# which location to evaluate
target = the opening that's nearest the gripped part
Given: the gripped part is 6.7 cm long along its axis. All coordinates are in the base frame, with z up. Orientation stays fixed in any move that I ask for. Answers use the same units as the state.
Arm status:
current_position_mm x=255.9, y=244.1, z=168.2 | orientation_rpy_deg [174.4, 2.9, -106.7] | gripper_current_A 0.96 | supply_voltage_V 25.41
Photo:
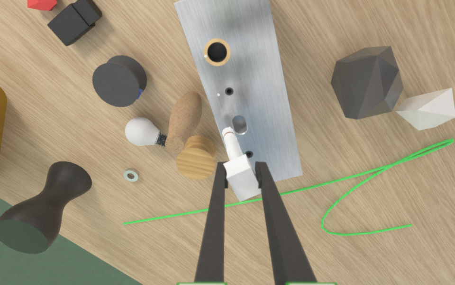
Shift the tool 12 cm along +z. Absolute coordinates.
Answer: x=255.9, y=244.1, z=288.2
